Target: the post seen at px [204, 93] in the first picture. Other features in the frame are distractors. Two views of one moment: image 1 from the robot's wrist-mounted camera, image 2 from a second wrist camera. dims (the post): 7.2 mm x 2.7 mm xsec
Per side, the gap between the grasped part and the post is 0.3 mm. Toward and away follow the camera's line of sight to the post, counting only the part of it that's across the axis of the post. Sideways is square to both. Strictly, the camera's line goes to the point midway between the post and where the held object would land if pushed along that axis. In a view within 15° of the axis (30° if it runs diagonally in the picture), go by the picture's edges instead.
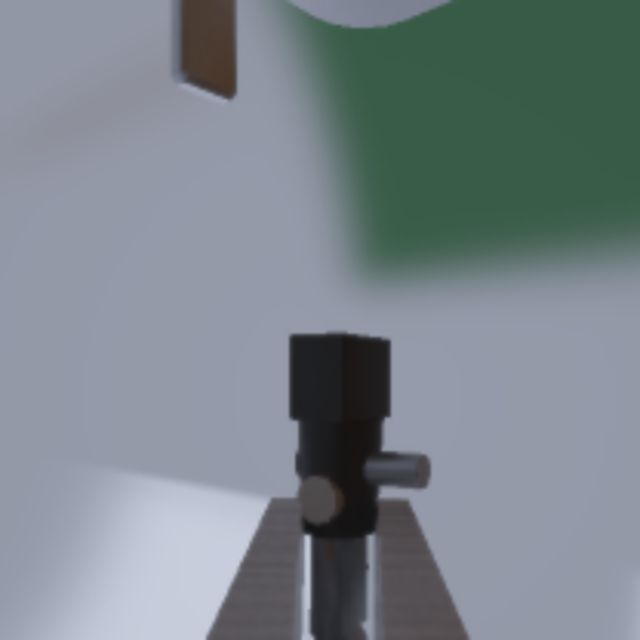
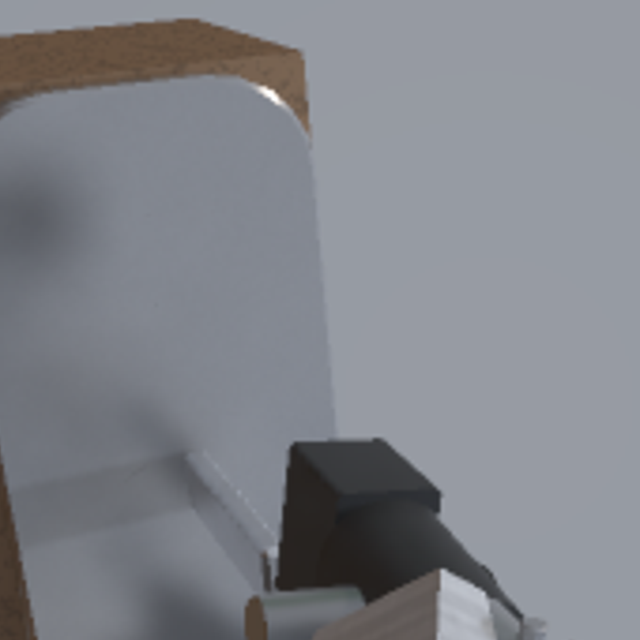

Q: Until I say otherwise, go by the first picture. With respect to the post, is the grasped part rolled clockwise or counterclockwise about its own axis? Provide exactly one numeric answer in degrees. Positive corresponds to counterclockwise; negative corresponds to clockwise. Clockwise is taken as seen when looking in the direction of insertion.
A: -11
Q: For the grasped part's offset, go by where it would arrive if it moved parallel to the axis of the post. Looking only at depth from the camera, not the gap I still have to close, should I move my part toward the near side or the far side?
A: Toward the near side.
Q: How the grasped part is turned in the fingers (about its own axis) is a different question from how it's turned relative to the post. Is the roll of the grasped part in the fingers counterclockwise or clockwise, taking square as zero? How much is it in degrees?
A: counterclockwise, 30°
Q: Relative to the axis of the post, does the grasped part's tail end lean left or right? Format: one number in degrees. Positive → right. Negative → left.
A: 0
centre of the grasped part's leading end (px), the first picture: x=342, y=336
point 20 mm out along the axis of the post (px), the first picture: x=203, y=287
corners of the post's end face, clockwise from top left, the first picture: x=176, y=86, x=184, y=82, x=230, y=100, x=222, y=104
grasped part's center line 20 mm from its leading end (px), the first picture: x=340, y=497
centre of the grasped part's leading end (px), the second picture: x=329, y=514
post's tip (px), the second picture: x=278, y=582
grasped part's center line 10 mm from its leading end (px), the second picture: x=380, y=571
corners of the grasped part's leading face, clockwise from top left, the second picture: x=288, y=440, x=385, y=436, x=367, y=582, x=272, y=591
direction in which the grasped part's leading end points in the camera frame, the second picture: [-0.46, -0.33, 0.82]
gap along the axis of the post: 24 mm
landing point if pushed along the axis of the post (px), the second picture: x=230, y=410
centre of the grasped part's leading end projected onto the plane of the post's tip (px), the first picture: x=344, y=137
